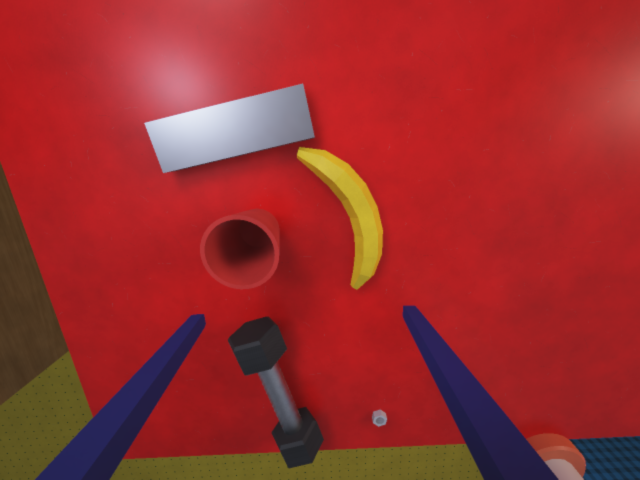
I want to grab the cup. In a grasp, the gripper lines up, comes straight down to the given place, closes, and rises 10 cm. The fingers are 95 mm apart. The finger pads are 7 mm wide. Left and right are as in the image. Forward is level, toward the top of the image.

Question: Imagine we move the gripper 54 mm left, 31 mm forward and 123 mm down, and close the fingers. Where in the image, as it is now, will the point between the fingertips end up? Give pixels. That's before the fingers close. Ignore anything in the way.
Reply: (247, 206)

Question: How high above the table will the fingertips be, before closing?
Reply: 41 mm

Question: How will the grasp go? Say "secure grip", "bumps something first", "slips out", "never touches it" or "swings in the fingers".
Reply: slips out

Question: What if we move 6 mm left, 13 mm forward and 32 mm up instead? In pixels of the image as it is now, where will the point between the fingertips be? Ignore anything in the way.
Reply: (281, 331)

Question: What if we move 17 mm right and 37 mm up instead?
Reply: (346, 371)

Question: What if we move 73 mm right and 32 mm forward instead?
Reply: (464, 250)

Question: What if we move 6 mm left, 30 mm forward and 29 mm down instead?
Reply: (294, 238)
